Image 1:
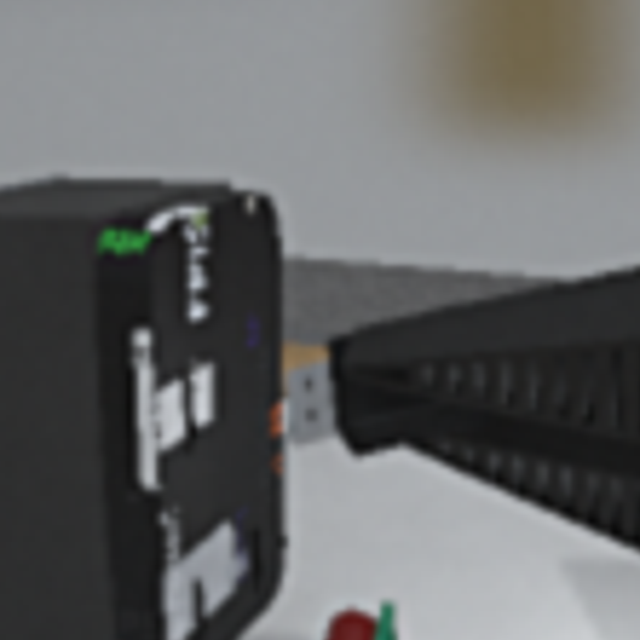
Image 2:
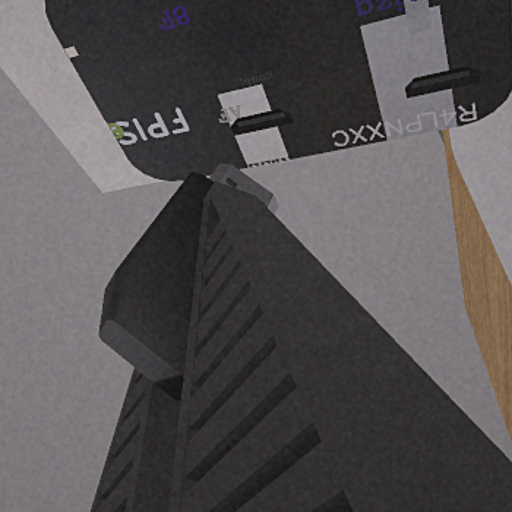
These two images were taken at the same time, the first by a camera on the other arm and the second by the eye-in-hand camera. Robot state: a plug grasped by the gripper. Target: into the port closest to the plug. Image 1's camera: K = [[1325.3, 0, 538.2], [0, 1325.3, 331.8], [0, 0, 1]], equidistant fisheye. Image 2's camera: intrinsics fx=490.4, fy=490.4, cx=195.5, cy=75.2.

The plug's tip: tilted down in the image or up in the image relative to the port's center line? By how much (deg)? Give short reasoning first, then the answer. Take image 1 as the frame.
Tip at [291, 411]
10 mm back along its center line: [345, 397]
If it were straight, that would be at [345, 416]
The difference has a component of 19.2 px up in the image
At about 5.83 px/mm, that's 19.2 / 5.83 = 3.3 mm
Its rear end leans asin(3.3 / 10) = 19° that way, so its tip points down in the image
=> down, 19 degrees

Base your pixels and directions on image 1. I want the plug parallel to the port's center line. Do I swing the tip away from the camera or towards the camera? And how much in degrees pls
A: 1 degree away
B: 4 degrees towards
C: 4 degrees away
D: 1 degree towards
C

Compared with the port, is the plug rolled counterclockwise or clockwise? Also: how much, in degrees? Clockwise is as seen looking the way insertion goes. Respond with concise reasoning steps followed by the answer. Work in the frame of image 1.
Across its tip, its midline runs from [288, 378] to [294, 446]
Matched to the port, that would run from [279, 373] to [303, 449]
So it's rolled about 44° clockwise
=> clockwise, 44 degrees
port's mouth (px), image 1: [188, 414]
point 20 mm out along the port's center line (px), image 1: [292, 424]
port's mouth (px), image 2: [260, 121]
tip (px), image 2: [248, 185]
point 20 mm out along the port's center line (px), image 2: [258, 184]
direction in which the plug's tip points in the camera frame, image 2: [0.45, -0.45, 0.77]
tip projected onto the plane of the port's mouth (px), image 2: [251, 123]
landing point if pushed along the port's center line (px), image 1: [188, 402]

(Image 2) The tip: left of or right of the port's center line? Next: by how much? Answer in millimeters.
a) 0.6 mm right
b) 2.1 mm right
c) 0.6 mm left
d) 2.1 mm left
d

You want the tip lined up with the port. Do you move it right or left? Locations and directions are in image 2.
right
